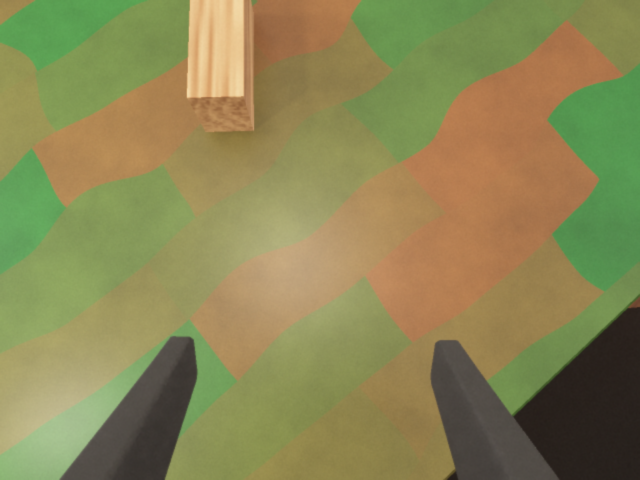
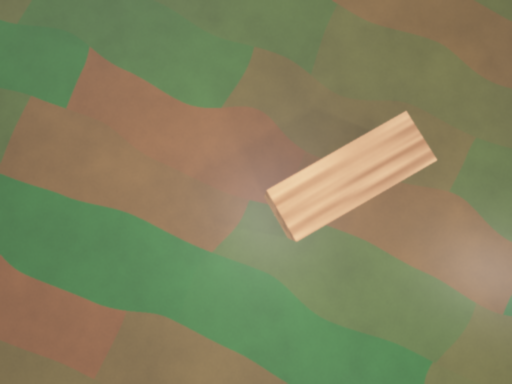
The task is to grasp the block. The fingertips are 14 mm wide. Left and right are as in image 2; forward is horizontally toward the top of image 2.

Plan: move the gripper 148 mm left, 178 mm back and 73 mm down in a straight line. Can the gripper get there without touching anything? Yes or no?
Yes
